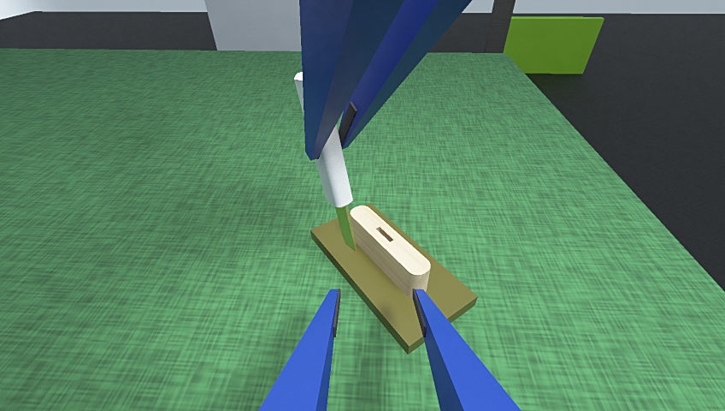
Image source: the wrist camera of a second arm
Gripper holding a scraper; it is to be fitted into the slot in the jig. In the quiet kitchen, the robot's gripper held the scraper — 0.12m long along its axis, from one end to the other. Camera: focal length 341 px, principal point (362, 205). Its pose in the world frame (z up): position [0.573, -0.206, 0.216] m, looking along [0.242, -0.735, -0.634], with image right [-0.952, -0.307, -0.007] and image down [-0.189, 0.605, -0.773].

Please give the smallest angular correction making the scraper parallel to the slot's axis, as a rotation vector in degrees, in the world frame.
[-4, -11, 0]
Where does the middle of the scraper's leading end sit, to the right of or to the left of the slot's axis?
left
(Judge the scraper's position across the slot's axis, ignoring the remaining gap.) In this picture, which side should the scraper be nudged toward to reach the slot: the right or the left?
It should be nudged toward the right.
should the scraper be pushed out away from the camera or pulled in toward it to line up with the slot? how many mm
pushed out away from the camera, 16.3 mm
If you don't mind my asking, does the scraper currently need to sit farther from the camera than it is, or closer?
farther
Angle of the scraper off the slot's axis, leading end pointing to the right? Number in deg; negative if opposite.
9
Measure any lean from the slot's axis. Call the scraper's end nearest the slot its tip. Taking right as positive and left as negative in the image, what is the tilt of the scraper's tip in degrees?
9°
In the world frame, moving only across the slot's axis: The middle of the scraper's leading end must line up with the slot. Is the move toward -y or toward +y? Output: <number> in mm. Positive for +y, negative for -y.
-22.7
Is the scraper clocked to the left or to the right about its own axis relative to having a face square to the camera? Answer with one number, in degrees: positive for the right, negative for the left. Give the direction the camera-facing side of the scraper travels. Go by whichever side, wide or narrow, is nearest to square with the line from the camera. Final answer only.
25
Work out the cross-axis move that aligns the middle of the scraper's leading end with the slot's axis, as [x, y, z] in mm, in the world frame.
[-18.9, -22.7, 0.0]
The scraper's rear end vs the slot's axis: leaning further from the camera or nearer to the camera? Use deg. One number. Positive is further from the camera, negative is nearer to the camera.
7
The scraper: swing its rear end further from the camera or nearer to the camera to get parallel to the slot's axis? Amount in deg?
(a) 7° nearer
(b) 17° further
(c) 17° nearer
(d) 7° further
a
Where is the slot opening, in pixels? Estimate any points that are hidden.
(384, 233)
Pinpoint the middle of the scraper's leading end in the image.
(350, 247)
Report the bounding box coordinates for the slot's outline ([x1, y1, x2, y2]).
[375, 225, 393, 241]
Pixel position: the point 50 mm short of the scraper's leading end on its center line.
(336, 186)
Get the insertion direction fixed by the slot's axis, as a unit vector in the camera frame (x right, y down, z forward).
[0.01, 0.77, 0.63]
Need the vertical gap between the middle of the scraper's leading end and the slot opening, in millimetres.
1.5 mm
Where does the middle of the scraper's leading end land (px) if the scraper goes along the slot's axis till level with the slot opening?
(350, 248)
